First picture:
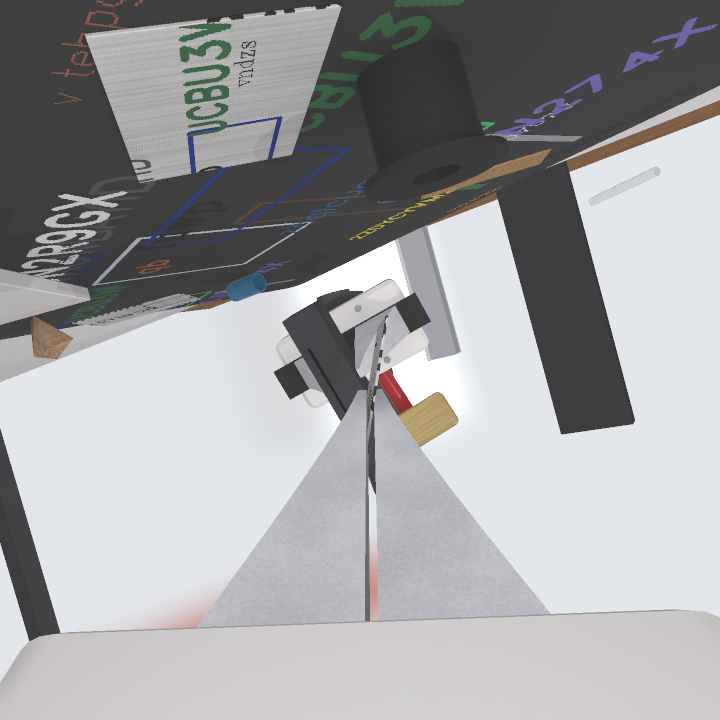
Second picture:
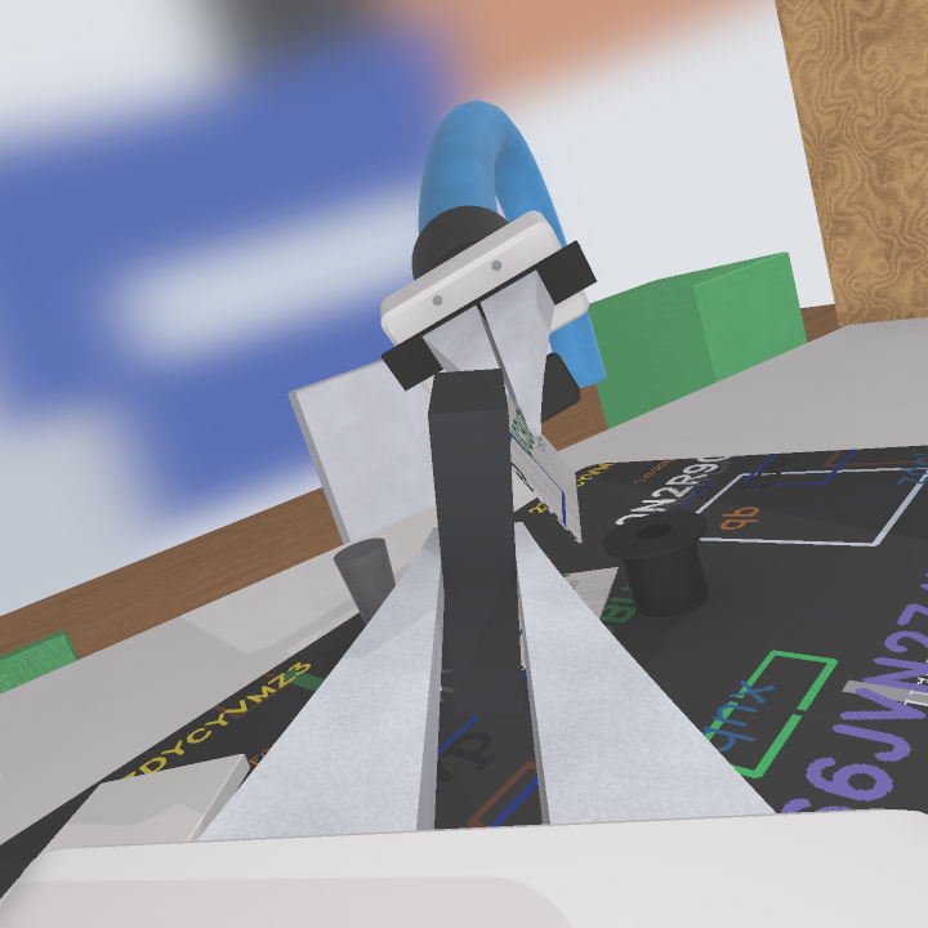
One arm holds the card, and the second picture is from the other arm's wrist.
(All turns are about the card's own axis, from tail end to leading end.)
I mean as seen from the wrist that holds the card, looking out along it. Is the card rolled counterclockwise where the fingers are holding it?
No
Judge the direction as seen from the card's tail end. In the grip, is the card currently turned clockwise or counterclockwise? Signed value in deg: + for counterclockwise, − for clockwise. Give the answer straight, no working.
-12
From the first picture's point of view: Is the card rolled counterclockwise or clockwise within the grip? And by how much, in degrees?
Clockwise, 12°
